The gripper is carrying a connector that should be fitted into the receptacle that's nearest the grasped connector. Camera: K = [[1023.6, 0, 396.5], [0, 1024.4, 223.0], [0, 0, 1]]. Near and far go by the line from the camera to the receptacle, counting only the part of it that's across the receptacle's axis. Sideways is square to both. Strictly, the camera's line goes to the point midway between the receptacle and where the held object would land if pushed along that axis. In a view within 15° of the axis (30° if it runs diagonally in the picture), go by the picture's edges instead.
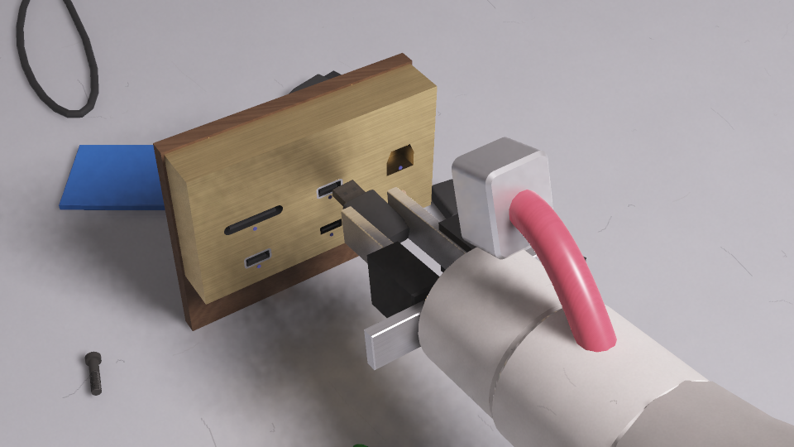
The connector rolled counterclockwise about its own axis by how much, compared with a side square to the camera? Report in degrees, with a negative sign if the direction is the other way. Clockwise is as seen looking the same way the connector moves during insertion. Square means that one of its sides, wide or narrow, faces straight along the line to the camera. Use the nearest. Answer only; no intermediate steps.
-32

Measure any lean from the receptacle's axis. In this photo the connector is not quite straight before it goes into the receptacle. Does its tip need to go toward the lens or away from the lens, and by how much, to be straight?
Away from the lens, 8°

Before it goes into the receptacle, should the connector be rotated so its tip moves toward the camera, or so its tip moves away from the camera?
It should be rotated so its tip moves away from the camera.

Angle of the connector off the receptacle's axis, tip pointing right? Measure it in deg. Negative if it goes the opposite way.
-1
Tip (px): (342, 187)
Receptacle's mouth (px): (329, 188)
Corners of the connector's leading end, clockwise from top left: (332, 189), (352, 179), (352, 185), (332, 195)
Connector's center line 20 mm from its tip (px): (368, 212)
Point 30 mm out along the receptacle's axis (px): (363, 224)
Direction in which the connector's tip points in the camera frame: [-0.62, -0.61, 0.49]
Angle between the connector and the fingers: 15 degrees
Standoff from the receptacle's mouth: 4.1 mm
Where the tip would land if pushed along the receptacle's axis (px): (337, 182)
